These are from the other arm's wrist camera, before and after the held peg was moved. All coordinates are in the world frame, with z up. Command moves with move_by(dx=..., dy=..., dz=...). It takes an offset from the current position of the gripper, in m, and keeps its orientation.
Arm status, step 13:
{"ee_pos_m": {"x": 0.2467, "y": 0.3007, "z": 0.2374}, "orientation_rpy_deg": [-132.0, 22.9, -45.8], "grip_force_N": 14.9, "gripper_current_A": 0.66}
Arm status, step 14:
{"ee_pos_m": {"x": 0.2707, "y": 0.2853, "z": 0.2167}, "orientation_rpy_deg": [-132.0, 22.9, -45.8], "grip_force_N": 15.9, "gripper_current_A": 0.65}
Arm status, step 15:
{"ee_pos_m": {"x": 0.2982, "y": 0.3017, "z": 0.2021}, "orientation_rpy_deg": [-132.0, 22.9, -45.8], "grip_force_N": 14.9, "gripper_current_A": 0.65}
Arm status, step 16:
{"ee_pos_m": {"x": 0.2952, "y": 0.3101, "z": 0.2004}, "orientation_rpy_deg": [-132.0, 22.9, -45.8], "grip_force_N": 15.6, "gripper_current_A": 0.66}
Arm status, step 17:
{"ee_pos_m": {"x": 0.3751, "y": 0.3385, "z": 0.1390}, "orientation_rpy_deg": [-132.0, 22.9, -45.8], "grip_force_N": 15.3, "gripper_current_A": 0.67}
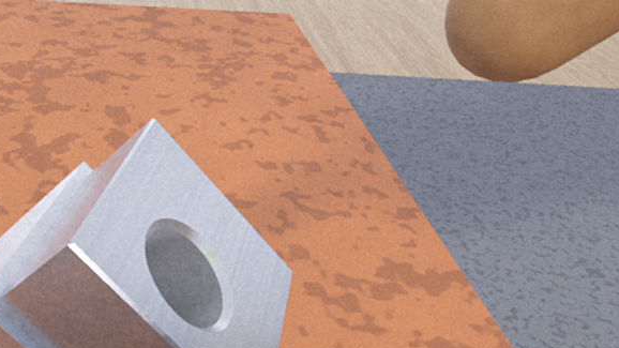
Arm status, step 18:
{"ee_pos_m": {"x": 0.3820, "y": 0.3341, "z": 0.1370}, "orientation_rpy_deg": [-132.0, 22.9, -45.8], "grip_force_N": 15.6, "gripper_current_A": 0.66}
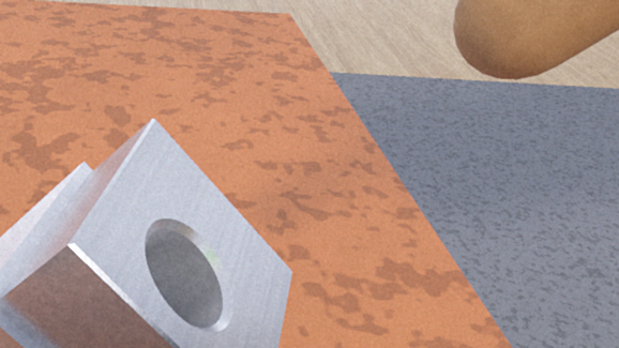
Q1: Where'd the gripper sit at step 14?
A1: {"x": 0.2707, "y": 0.2853, "z": 0.2167}
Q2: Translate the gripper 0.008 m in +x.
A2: move_by(dx=0.0080, dy=0.0000, dz=0.0000)
